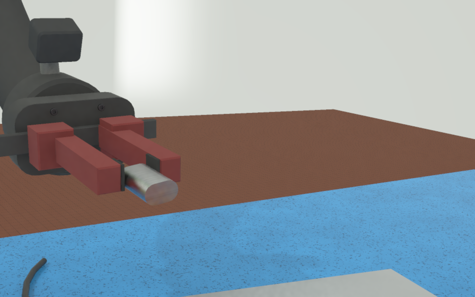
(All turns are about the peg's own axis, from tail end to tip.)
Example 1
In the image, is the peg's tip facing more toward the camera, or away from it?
Toward
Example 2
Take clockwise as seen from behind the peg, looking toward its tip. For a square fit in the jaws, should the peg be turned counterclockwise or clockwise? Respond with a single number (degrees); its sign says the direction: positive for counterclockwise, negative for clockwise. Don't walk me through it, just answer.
5
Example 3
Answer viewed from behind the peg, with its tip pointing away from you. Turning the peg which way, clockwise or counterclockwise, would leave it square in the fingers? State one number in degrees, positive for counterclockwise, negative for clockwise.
5
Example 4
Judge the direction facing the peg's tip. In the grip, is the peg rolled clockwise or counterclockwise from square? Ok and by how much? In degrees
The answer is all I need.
Counterclockwise, 5 deg
